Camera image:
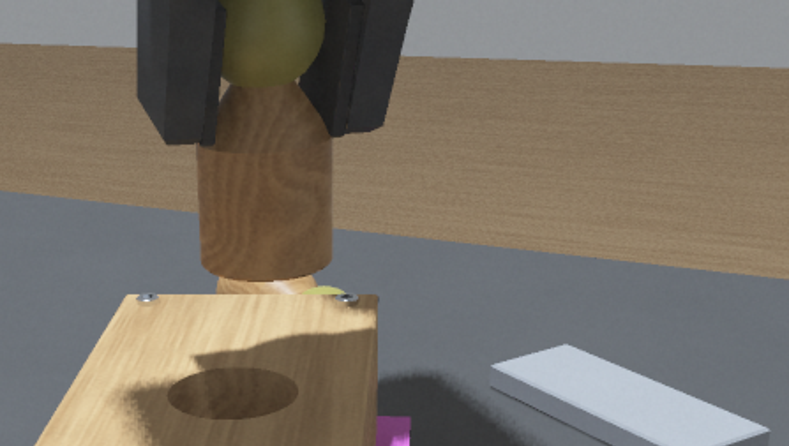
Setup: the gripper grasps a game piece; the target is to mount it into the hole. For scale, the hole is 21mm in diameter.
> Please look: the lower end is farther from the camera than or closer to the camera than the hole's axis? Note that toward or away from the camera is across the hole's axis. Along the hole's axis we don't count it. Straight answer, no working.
Farther
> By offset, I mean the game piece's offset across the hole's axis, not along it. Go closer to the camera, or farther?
Closer.
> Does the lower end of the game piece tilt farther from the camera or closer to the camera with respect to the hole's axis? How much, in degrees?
Farther, 0.1°
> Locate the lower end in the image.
[266, 261]
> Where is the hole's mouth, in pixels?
[232, 392]
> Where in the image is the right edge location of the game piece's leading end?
[329, 259]
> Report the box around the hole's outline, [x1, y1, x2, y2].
[167, 367, 298, 419]
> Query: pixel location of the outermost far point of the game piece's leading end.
[264, 243]
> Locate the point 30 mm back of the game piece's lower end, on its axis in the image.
[262, 69]
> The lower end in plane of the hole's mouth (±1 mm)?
No
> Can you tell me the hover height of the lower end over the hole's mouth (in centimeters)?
1.9 cm
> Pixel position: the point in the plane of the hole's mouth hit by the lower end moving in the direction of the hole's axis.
[269, 373]
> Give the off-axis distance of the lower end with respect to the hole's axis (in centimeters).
0.9 cm
